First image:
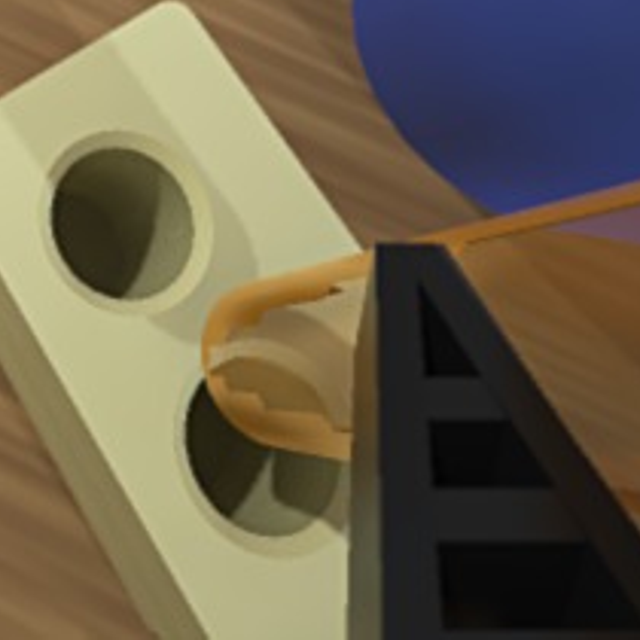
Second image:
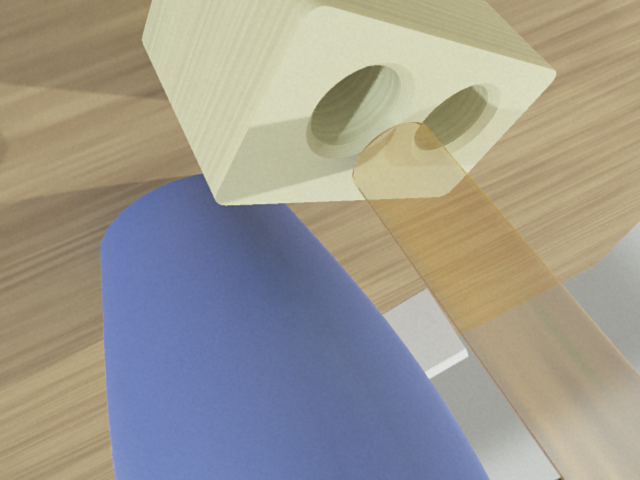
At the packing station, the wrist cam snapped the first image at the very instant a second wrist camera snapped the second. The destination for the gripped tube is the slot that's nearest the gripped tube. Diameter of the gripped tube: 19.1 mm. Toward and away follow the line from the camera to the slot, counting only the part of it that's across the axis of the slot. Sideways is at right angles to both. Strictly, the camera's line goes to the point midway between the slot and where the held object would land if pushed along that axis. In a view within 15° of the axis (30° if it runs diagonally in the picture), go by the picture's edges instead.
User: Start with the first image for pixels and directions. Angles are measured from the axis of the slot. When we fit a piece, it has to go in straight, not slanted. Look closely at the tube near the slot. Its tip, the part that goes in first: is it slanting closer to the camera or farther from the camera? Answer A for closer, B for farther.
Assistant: B
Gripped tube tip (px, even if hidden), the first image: (274, 361)
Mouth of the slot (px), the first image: (267, 444)
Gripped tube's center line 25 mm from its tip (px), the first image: (346, 359)
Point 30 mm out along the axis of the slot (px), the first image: (368, 462)
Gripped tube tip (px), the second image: (389, 154)
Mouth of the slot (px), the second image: (361, 114)
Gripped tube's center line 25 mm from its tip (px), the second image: (459, 245)
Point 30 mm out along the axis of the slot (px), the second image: (443, 231)
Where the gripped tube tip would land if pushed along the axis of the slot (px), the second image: (376, 135)
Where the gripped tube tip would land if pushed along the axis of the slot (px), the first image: (259, 361)
